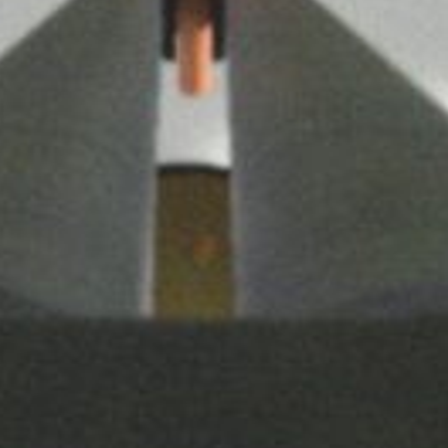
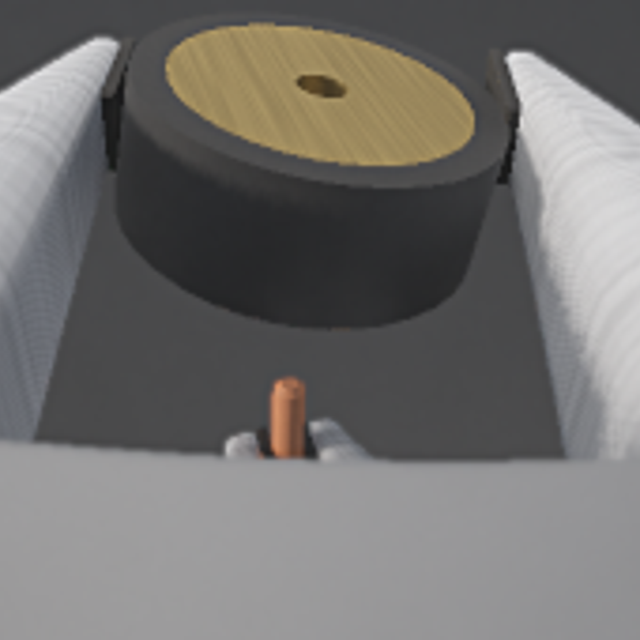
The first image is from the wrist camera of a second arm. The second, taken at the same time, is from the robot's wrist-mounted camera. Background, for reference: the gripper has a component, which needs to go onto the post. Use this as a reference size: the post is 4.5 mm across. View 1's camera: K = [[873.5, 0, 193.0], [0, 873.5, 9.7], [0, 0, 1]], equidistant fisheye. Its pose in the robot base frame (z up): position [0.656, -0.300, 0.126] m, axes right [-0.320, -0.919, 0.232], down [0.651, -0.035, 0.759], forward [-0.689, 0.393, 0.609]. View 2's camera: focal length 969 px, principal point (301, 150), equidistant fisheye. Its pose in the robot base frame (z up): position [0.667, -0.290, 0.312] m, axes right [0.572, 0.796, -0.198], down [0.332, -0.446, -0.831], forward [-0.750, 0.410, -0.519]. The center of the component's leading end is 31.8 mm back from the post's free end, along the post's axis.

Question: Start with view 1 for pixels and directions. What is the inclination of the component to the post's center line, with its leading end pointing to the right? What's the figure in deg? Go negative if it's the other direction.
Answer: 9
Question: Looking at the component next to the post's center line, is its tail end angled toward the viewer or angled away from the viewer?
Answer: toward
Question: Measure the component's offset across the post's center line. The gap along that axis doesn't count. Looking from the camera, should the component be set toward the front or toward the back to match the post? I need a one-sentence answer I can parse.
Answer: It should be set toward the back.
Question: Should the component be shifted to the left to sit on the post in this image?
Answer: Yes
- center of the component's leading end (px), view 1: (203, 249)
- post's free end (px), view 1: (193, 91)
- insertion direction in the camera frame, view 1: [0.00, -0.78, -0.63]
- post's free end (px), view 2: (289, 383)
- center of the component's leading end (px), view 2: (293, 219)
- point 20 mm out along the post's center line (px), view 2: (292, 269)
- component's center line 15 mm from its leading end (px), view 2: (317, 107)
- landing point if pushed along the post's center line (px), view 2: (289, 413)
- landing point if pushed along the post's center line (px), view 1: (205, 120)
